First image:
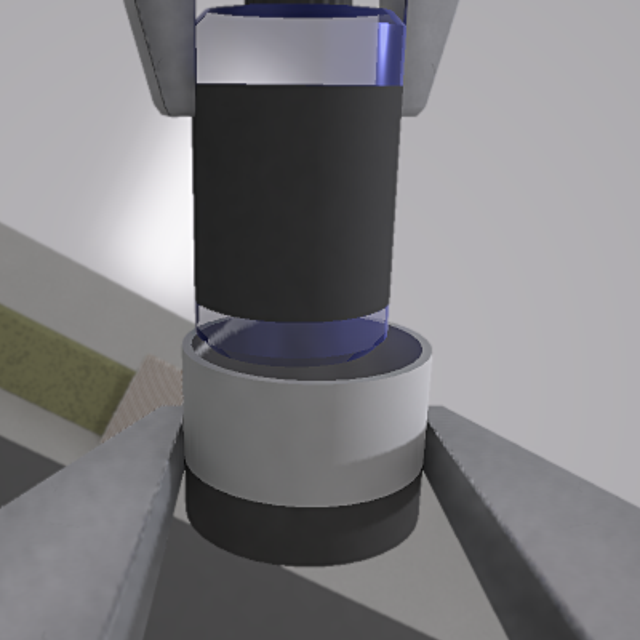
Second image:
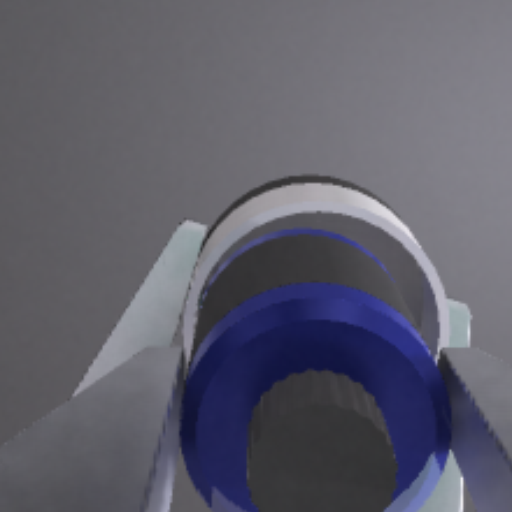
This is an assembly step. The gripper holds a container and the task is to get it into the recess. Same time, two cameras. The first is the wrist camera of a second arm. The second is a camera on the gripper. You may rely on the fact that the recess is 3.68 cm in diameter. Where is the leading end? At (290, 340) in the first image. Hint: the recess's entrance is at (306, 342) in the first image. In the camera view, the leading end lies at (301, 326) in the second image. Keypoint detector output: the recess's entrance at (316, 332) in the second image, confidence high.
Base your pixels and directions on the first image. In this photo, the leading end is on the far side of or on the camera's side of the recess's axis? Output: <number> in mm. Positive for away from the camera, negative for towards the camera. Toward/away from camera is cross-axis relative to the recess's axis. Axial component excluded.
0
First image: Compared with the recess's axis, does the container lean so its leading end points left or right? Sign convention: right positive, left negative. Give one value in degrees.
0.1
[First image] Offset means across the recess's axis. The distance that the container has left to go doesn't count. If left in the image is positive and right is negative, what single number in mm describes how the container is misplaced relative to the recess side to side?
+2 mm
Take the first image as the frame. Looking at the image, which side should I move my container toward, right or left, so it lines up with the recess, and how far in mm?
Right, 2 mm
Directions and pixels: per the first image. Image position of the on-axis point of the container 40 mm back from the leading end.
(296, 75)
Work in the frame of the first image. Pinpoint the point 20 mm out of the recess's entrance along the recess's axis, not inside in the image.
(310, 216)
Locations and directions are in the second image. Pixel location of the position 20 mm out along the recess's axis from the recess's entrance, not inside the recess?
(323, 371)
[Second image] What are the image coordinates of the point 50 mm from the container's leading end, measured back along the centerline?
(317, 440)
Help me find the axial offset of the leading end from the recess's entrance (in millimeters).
0 mm
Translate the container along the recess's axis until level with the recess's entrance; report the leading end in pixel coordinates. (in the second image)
(301, 326)
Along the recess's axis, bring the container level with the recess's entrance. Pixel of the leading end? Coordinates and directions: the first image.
(290, 341)
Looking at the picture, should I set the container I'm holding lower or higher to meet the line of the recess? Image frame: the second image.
lower
